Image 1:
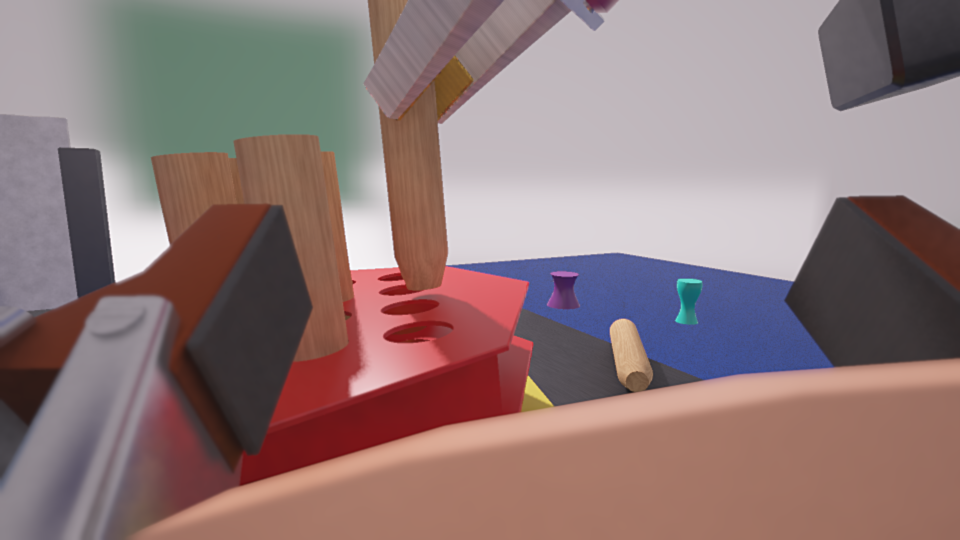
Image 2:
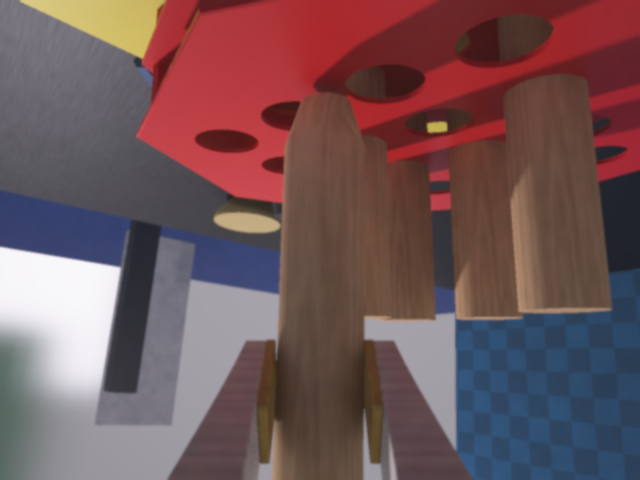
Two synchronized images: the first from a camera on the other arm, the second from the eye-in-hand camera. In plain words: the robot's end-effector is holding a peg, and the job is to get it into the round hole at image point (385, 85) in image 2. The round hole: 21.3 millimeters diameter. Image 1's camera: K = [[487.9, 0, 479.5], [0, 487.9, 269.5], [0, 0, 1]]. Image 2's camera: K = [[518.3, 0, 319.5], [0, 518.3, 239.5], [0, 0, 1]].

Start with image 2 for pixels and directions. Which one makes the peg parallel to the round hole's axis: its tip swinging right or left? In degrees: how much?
Left, 1°
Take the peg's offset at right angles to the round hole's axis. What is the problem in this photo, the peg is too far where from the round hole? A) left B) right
A
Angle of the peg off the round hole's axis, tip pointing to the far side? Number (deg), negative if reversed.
1
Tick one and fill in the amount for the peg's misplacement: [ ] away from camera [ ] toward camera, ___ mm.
Away from camera, 2.1 mm
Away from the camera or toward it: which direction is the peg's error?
Away from the camera.
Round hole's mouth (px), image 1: [410, 306]
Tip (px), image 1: [424, 286]
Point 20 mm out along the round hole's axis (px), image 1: [403, 252]
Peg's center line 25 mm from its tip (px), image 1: [418, 222]
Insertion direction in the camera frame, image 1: [0.09, 0.98, 0.19]
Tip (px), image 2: [326, 104]
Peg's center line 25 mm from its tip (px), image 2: [324, 194]
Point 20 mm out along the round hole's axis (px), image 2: [387, 158]
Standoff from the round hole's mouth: 3.7 mm
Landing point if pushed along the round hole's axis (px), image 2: [326, 91]
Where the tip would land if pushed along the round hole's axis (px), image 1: [425, 295]
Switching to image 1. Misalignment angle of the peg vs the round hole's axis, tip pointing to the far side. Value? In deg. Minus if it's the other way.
-1
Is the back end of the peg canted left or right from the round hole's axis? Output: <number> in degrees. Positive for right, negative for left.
1
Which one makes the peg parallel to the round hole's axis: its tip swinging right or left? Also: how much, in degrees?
Right, 1°
